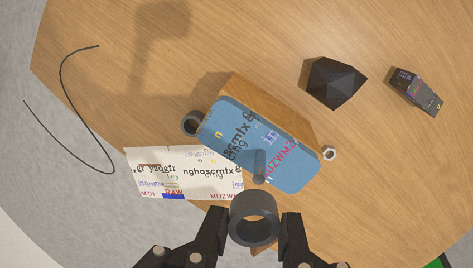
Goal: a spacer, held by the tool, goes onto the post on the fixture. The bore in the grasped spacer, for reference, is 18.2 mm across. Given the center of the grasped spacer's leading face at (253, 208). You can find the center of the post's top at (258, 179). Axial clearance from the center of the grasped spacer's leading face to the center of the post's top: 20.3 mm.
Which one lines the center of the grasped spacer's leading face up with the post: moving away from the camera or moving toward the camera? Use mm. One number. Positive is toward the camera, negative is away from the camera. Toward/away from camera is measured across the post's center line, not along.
+4.8
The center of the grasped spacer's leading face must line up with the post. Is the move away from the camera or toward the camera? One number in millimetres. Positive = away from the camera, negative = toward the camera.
-4.8
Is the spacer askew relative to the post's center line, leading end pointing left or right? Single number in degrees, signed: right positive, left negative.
-5
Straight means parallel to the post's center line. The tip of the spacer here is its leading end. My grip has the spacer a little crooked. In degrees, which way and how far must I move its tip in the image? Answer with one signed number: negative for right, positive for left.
-5°
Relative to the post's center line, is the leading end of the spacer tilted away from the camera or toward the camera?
away
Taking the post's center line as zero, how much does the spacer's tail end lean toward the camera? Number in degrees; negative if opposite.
+8
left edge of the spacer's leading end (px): (229, 207)
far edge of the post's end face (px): (258, 184)
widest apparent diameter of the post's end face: 13 px
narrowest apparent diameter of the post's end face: 10 px
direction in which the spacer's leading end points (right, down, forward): [0.04, -0.30, 0.95]
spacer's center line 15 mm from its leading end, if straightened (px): (251, 228)
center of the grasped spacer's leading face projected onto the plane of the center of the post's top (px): (255, 185)
